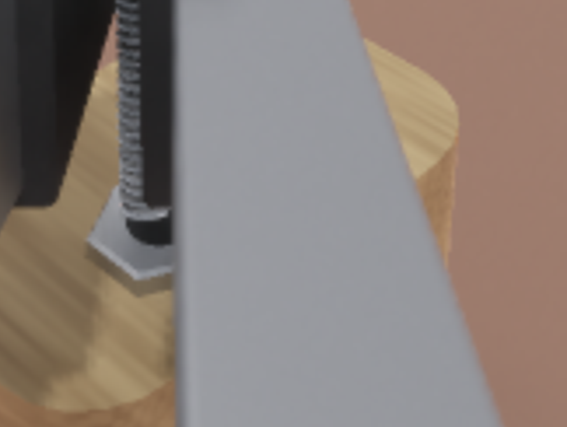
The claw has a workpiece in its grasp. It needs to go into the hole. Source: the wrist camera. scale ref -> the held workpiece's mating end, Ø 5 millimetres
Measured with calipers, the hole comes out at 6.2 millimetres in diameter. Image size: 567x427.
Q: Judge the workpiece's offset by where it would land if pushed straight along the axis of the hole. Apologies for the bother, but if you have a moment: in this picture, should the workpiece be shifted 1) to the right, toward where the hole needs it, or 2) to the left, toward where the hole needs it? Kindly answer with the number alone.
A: 1

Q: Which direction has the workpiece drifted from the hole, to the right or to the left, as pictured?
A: It has drifted to the left.

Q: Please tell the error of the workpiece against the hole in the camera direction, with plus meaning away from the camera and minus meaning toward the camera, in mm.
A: +2 mm

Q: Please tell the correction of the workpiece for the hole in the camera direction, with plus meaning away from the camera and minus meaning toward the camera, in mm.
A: -2 mm
